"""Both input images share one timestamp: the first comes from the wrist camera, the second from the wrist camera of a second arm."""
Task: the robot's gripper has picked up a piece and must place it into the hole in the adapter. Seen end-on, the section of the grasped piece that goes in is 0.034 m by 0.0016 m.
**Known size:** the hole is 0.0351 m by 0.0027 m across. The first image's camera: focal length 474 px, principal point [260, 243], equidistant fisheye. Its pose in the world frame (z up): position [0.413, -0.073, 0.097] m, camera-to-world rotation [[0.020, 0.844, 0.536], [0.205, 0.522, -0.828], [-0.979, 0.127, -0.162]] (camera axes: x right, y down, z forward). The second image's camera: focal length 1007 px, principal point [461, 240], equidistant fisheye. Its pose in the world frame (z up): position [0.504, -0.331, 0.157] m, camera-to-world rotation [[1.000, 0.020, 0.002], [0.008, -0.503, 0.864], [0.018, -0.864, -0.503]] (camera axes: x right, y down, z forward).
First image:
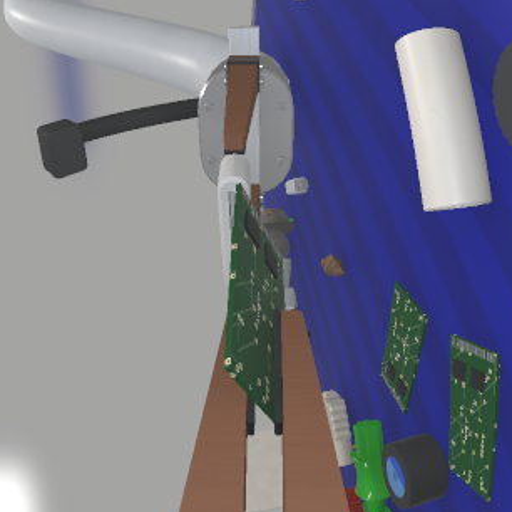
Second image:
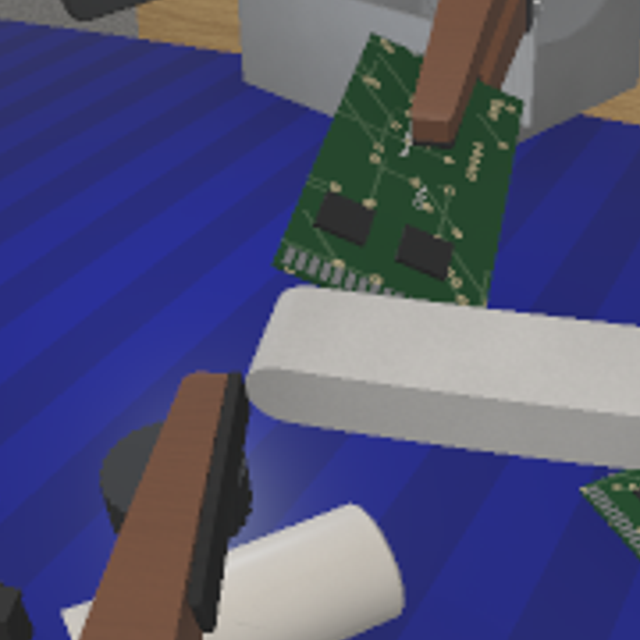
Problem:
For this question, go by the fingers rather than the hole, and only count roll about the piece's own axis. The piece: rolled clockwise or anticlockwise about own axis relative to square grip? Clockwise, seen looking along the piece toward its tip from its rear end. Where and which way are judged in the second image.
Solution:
anticlockwise
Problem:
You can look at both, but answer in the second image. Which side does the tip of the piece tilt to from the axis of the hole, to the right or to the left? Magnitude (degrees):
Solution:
1° right
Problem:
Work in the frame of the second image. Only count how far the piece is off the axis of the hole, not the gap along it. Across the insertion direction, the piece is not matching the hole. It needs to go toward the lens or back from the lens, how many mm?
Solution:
Toward the lens, 12.2 mm.
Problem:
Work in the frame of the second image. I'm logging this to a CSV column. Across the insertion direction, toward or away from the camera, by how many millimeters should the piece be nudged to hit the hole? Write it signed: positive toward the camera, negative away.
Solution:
12.2
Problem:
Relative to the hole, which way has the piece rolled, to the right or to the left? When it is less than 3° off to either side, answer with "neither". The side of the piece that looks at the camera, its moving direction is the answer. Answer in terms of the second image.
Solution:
right
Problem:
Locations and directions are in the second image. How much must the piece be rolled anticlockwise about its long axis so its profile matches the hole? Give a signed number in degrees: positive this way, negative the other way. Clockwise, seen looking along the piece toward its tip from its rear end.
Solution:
-24
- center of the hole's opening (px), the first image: [234, 231]
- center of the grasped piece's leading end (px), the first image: [260, 223]
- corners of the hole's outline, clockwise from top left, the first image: [228, 191], [236, 191], [239, 265], [232, 265]
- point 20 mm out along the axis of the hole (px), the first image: [231, 270]
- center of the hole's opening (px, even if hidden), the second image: [440, 322]
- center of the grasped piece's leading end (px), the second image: [375, 307]
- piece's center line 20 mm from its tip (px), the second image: [401, 221]
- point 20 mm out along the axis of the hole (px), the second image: [465, 226]
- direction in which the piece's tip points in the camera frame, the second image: [-0.15, 0.66, -0.73]
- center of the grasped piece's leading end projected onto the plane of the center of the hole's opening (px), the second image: [359, 358]
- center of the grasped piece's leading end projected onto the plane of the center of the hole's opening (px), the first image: [260, 204]
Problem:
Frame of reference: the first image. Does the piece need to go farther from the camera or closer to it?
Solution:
Farther from the camera, by 12.7 mm.
